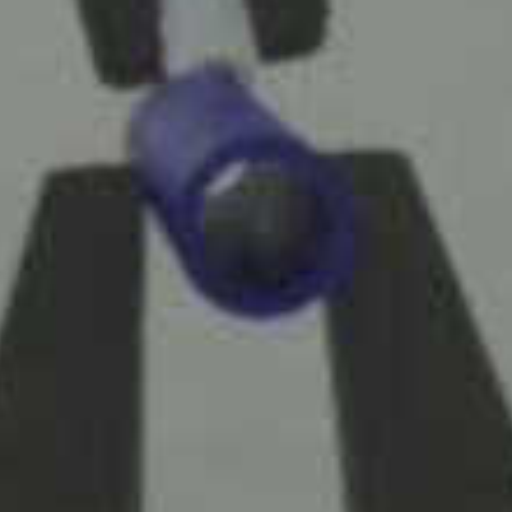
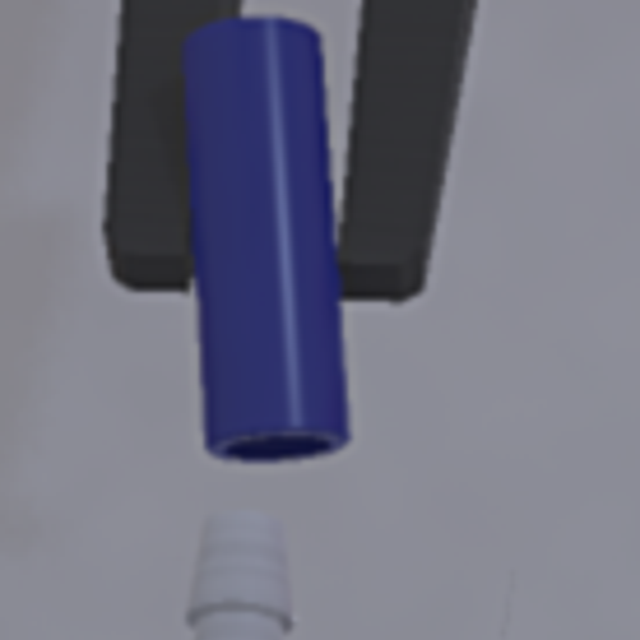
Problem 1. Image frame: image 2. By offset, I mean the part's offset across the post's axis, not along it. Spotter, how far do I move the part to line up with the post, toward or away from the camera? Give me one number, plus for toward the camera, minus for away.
+1.0 mm
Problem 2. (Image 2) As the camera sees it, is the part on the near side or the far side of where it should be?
the far side
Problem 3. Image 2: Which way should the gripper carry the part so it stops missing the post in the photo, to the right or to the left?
It should carry it to the left.
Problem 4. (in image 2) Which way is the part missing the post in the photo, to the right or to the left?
It's missing it to the right.
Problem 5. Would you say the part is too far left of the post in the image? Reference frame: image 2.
No
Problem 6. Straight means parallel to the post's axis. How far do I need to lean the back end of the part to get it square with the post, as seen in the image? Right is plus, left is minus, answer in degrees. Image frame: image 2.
6°
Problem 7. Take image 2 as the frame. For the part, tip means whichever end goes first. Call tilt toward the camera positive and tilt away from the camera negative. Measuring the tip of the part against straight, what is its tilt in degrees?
-14°
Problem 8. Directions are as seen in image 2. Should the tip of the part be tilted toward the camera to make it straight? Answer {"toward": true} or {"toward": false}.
{"toward": true}
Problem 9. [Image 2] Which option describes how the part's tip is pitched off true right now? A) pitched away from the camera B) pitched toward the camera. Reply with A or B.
A
